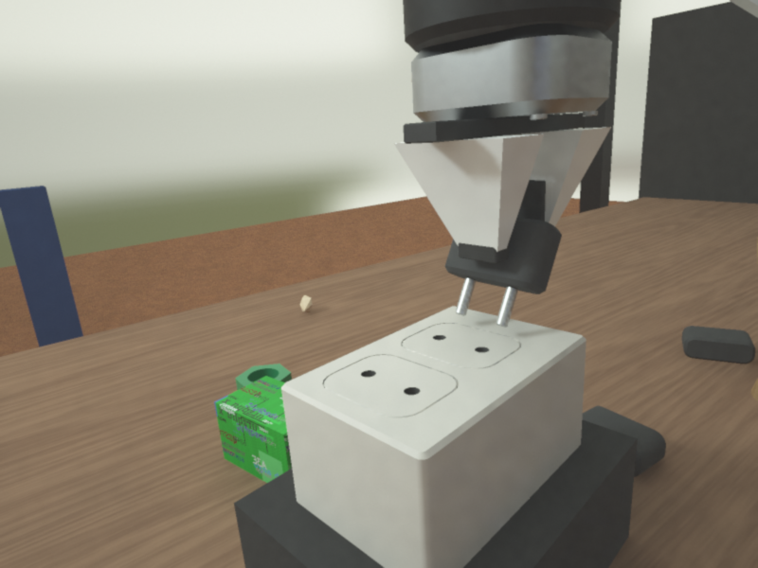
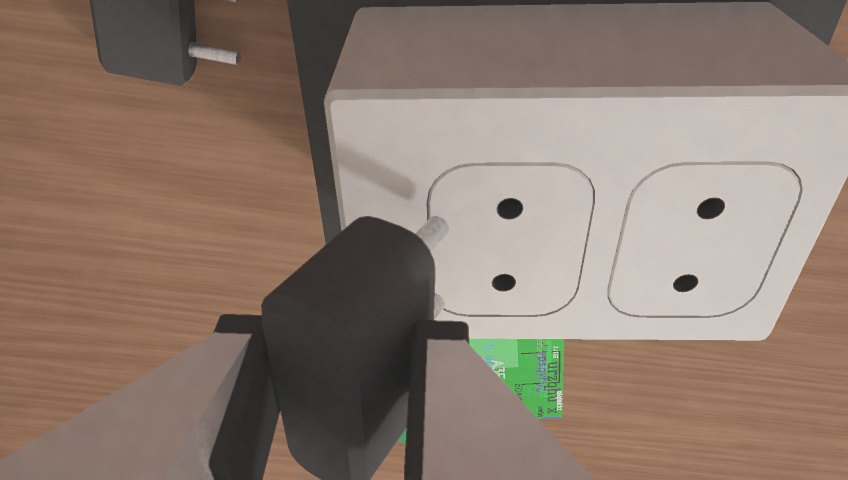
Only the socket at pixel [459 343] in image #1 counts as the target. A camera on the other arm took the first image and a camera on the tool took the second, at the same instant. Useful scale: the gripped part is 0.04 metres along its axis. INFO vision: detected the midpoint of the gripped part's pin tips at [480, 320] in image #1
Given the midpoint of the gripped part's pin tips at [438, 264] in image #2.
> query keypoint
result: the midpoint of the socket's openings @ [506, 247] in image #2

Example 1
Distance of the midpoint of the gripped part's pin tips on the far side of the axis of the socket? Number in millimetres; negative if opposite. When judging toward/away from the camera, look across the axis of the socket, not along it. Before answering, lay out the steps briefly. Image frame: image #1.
Image #1: tip at [480, 320], socket at [459, 343]
Image #2: tip at [438, 264], socket at [506, 247]
Let g be the gap along the axis, d the offset away from image #1's camera, and s the offset to the right in image #1
s ≈ 7.6 mm
In image #1 it looks 8.7 mm out along the axis: 0.92 g + 0.4 d - 0.01 s = 8.7
In image #2 it looks -13.5 mm across the axis (right is positive): -0.9 d - 0.44 s = -13.5
Solving: g = 4.6 mm, d = 11.3 mm
Answer: 11.3
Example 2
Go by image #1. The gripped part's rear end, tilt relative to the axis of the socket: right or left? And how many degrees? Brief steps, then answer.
Tip at [480, 320]
20 mm back along its center line: [494, 270]
If it were straight, that would be at [479, 269]
The difference has a component of 16.2 px right
At about 2.71 px/mm, that's 16.2 / 2.71 = 6.0 mm
Its rear end leans asin(6.0 / 20) = 17° that way, so its tip points left
Answer: Right, 17°
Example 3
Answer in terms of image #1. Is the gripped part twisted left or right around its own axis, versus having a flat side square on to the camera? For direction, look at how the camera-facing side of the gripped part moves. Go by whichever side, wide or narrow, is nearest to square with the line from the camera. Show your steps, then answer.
Across its tip, its midline runs from [456, 313] to [506, 327]
Square to the camera, that would run from [450, 311] to [510, 329]
So it's rolled about 33° left
Answer: Left
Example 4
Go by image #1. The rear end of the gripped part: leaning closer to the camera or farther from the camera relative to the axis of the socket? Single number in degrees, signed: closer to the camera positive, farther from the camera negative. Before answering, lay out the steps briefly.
If it were straight, the gripped part would be seen about 69° from end-on
It's seen about 92° from end-on
Its rear end leans 92 - 69 = 23° farther from the camera, so its tip points closer to the camera
Answer: -23
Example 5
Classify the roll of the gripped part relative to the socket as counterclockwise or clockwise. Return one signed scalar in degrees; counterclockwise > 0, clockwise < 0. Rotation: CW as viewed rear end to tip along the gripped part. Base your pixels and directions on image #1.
-2
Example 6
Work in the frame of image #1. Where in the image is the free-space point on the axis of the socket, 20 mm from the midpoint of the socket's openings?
[458, 291]
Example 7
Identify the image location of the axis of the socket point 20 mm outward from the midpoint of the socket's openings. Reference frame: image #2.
[515, 320]
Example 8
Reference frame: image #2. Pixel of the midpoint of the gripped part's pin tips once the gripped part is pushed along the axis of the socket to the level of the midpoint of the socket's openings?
[438, 249]
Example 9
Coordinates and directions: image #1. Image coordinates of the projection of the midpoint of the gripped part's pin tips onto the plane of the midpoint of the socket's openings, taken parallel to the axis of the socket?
[480, 331]
